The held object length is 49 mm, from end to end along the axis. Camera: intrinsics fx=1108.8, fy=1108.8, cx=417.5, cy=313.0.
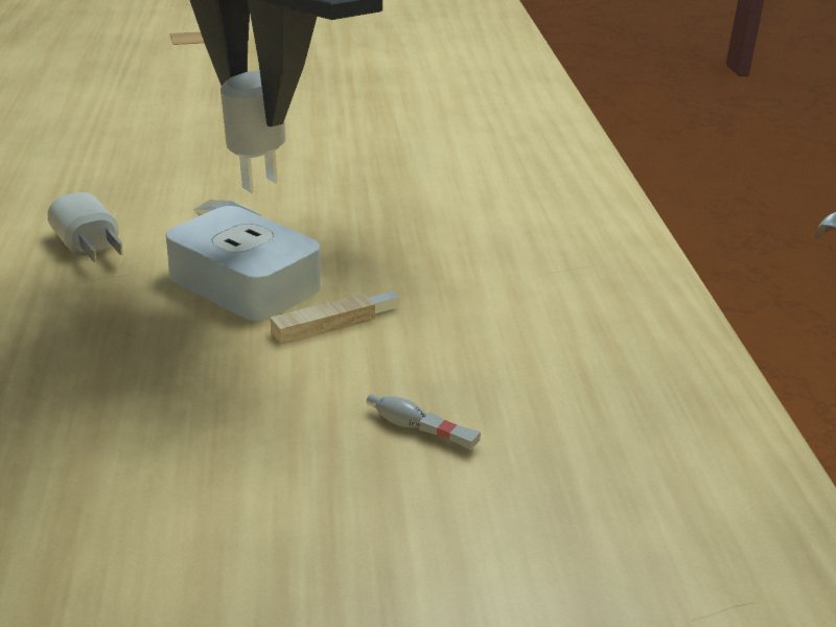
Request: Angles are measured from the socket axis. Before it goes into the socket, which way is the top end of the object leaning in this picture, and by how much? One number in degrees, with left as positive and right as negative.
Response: 3°
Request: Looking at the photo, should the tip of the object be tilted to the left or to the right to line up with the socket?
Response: To the left.
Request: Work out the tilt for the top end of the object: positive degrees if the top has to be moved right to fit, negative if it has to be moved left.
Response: +3°
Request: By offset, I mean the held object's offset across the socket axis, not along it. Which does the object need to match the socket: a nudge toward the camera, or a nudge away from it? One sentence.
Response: It needs a nudge away from the camera.
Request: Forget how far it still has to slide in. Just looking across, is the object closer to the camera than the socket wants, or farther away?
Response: closer
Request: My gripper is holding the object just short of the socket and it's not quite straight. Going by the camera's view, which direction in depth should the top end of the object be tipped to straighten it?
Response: Away from the camera
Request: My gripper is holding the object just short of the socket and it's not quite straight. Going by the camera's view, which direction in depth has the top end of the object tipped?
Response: Toward the camera
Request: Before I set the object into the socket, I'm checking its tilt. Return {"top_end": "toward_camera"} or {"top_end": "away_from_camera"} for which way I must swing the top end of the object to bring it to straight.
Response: {"top_end": "away_from_camera"}
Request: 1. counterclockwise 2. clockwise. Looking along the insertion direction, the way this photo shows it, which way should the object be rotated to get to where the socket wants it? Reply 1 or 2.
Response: 1
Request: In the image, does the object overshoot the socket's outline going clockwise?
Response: Yes.
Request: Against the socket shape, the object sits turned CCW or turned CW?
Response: CW
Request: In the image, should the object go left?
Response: Yes
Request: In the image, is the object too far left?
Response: No
